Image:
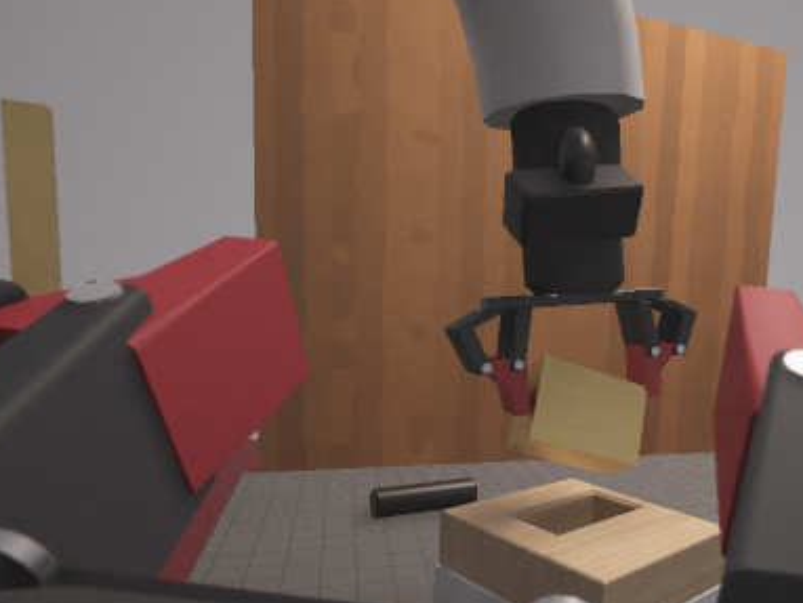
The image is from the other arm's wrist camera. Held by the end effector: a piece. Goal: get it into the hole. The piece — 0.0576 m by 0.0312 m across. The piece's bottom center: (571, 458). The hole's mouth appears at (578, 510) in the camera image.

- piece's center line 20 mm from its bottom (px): (577, 419)
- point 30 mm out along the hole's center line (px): (581, 450)
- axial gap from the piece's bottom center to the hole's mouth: 25.3 mm
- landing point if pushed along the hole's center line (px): (569, 507)
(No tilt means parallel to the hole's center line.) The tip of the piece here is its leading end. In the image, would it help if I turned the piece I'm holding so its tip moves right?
Yes
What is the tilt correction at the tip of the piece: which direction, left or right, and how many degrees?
Right, 6°
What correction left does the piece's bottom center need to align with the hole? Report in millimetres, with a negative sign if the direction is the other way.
-4.4
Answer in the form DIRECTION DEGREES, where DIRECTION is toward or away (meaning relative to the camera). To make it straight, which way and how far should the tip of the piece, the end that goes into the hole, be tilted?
away 27
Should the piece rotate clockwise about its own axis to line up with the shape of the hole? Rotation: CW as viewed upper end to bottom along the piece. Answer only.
no
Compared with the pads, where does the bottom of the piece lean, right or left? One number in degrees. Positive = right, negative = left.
-21
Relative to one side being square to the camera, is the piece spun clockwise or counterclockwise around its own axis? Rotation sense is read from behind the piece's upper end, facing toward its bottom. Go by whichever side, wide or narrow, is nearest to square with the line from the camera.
counterclockwise
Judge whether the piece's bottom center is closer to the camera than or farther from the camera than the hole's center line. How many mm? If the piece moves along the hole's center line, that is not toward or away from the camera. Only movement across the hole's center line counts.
Hard to tell from this view: somewhere between 0.0 mm and 13.0 mm farther. I'd look again from closer, or from another side.
